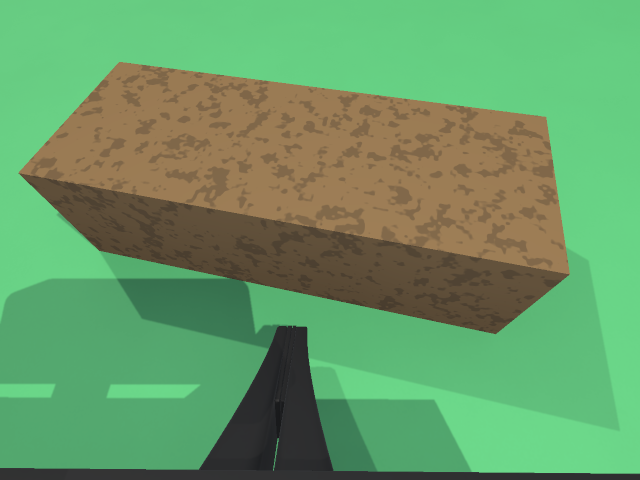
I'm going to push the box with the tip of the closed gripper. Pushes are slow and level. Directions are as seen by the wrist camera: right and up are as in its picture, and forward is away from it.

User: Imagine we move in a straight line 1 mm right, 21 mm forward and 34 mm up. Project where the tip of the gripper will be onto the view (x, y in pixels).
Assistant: [299, 228]

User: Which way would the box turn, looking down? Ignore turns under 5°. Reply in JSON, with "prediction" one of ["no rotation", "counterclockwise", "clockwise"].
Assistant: {"prediction": "no rotation"}

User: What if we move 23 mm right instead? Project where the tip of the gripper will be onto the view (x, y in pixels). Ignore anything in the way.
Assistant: [371, 340]
